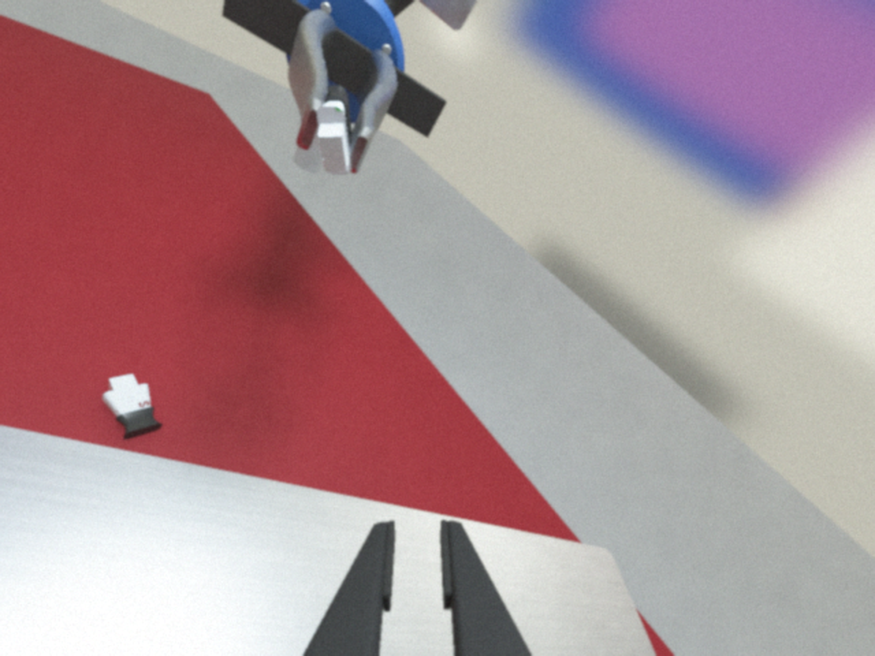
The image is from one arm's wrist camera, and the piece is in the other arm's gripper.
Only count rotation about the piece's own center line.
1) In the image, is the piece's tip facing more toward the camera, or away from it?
toward
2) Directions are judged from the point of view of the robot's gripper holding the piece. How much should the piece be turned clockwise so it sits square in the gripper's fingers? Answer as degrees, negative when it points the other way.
-29
